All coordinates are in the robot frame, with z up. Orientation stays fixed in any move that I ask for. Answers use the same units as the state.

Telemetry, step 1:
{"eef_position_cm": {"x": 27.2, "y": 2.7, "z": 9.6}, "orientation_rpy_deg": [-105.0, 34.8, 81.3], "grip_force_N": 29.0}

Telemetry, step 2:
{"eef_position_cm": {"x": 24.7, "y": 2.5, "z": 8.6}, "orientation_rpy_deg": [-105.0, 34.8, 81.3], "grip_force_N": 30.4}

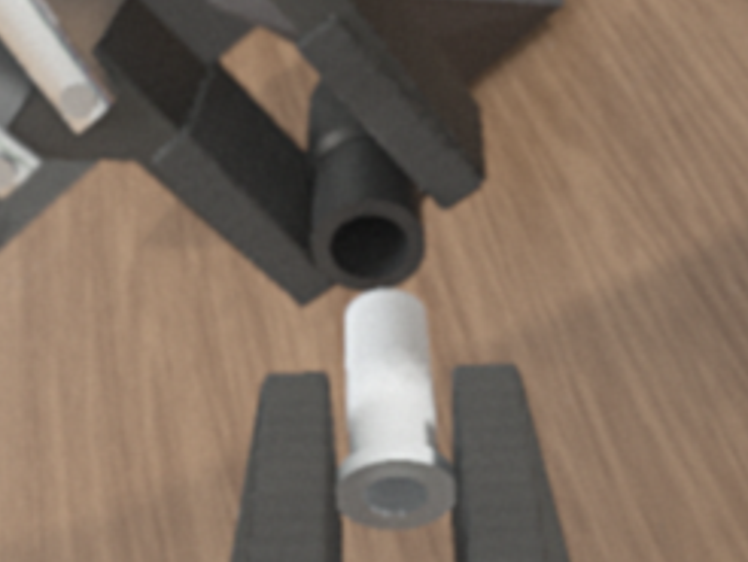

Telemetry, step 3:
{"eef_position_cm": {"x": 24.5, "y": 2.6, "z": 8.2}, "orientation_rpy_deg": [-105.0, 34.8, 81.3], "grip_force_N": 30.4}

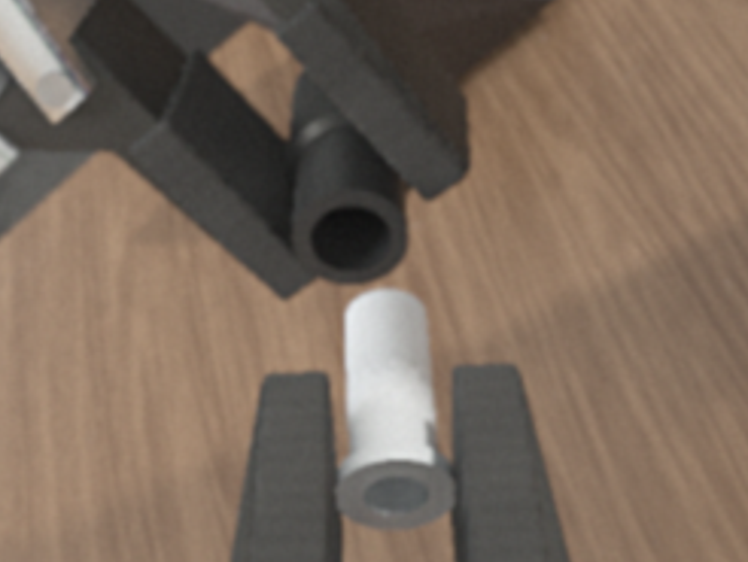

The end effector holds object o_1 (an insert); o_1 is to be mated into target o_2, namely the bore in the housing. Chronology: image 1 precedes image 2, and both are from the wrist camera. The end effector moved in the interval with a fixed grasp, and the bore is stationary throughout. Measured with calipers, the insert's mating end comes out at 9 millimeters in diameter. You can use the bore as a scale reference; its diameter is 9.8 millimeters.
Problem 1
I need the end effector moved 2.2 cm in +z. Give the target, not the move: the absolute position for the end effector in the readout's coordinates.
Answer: {"x": 24.5, "y": 2.6, "z": 10.4}
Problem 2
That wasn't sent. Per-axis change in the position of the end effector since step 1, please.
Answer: {"x": -2.7, "y": -0.1, "z": -1.4}
